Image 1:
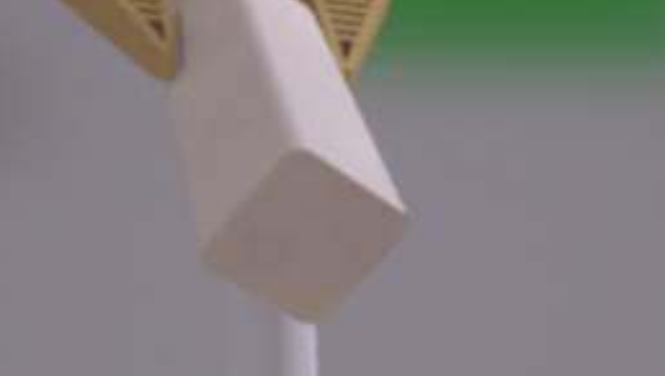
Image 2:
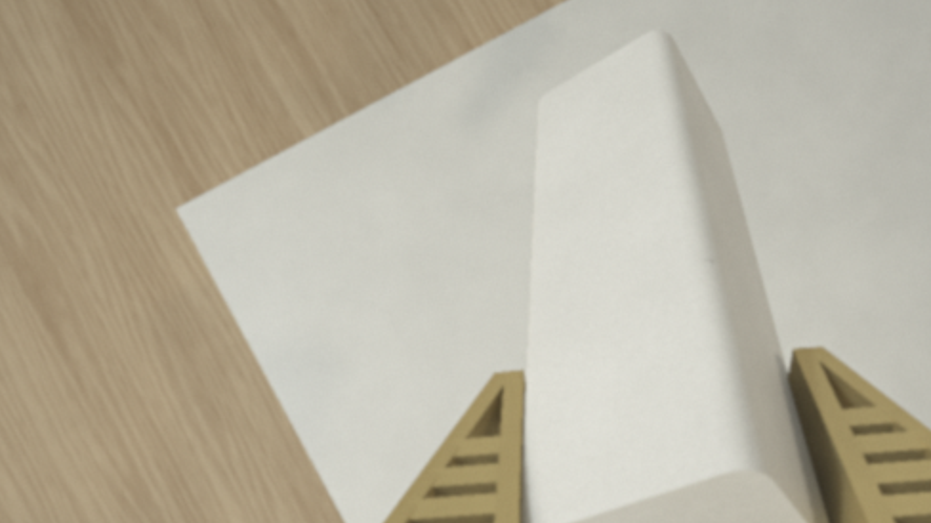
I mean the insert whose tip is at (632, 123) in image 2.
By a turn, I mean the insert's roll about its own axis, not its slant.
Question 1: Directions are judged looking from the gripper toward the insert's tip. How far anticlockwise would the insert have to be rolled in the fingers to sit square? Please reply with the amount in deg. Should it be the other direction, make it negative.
-28
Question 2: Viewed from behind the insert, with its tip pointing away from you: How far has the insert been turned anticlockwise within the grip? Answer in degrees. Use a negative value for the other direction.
28
